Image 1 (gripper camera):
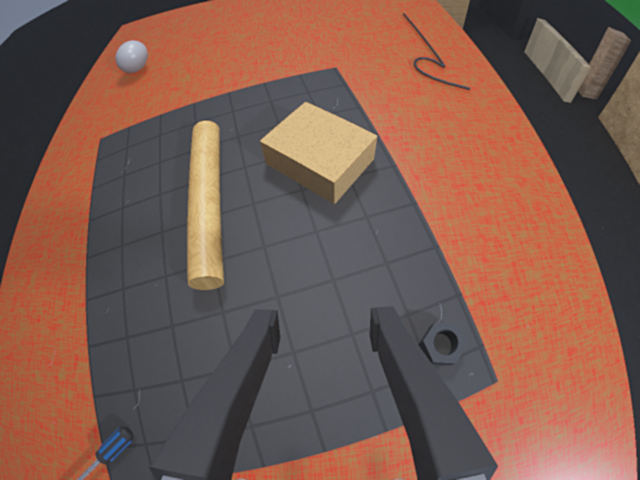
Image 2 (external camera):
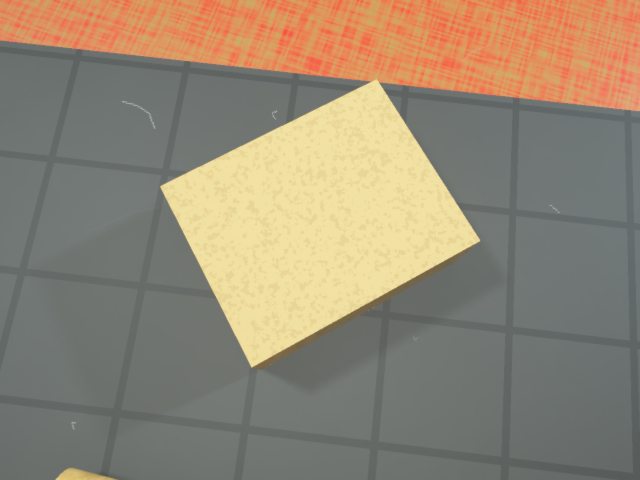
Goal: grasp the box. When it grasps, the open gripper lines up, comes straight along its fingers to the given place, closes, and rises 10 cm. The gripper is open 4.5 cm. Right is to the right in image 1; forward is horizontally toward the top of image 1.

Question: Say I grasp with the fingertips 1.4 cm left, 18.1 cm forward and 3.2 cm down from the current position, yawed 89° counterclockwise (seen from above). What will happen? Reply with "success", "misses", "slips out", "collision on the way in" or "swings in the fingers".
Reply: misses
